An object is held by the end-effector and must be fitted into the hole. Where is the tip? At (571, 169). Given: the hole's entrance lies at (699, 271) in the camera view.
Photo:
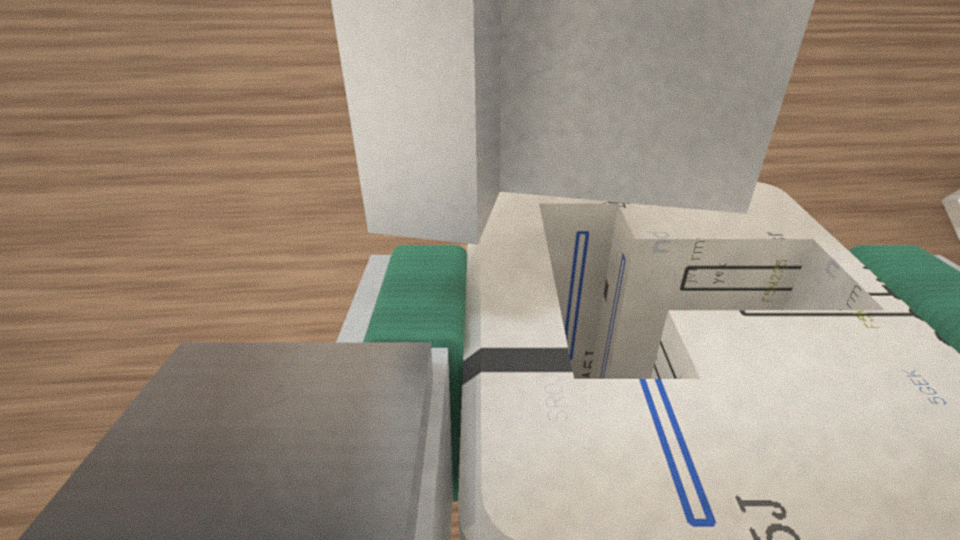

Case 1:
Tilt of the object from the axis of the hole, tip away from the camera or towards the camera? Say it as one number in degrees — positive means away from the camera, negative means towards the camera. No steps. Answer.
1
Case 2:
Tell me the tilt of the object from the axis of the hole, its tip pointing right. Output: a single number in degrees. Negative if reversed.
0
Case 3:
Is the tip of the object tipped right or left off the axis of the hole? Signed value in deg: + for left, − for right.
0
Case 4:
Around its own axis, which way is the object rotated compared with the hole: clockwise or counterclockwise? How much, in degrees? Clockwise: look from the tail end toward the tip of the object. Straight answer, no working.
13 deg clockwise
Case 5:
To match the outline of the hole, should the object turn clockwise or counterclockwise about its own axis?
Counterclockwise
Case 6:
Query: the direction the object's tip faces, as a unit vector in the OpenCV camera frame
[0.01, 0.81, 0.58]
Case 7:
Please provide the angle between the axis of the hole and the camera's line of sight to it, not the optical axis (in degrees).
58
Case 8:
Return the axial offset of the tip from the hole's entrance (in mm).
11.6
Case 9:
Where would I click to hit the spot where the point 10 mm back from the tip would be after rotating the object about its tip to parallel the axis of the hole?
(581, 68)
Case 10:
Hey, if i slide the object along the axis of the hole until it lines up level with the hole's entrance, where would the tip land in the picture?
(561, 263)
